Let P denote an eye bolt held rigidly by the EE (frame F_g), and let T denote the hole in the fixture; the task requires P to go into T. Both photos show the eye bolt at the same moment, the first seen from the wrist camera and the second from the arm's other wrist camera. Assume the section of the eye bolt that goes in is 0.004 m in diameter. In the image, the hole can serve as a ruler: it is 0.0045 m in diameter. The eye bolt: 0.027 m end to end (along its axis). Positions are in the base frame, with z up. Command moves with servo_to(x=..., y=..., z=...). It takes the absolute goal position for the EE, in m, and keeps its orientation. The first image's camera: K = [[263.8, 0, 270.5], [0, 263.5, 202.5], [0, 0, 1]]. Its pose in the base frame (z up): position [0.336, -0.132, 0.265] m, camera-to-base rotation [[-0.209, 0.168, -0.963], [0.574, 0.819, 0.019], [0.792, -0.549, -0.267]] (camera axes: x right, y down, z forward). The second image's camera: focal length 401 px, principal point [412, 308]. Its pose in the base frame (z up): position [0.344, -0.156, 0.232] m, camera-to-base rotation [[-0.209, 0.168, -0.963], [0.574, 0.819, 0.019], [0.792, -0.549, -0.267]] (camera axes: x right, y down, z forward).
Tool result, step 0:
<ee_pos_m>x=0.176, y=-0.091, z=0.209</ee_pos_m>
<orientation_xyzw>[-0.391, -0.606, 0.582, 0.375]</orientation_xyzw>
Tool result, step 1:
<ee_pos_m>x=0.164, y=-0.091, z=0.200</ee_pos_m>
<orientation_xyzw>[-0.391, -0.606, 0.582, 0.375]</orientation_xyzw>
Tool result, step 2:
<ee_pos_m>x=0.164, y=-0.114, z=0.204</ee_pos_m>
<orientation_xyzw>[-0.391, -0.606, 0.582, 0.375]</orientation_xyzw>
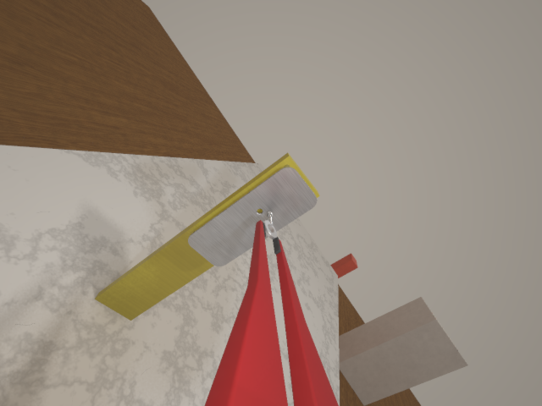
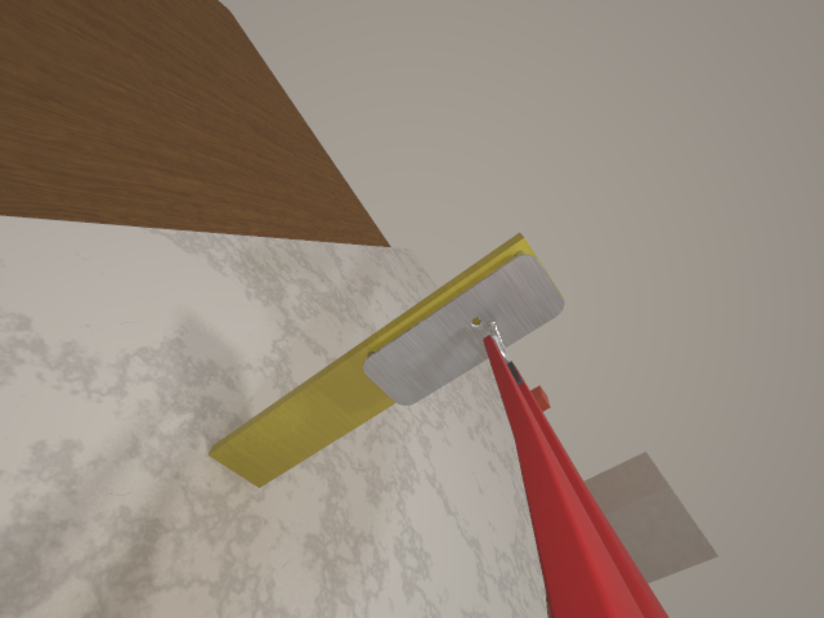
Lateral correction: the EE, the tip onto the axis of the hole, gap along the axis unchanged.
servo_to(x=0.166, y=-0.118, z=0.198)

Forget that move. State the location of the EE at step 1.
x=0.164, y=-0.091, z=0.200
